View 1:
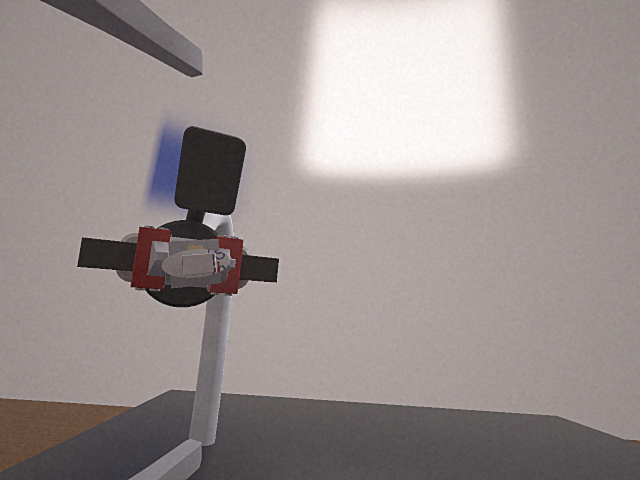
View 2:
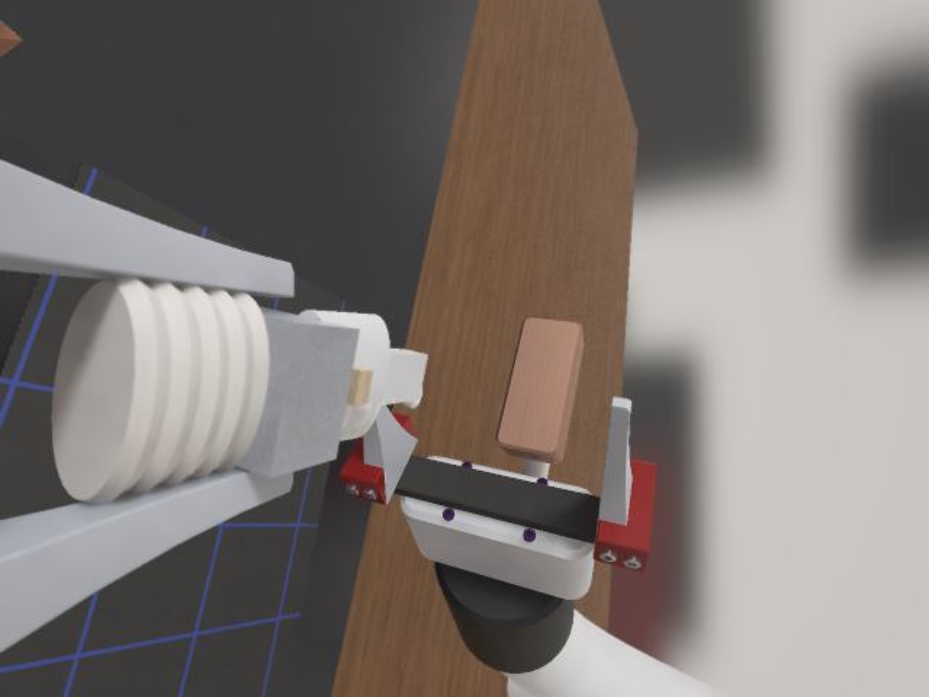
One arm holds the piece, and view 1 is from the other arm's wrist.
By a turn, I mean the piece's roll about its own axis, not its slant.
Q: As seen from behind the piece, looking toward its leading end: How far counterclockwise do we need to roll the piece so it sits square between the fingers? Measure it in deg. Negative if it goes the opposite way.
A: 11
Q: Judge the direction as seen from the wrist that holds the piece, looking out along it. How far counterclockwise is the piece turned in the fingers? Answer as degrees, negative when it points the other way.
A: -11
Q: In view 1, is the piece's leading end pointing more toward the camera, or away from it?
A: toward
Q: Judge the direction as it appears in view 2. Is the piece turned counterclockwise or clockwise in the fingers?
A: clockwise
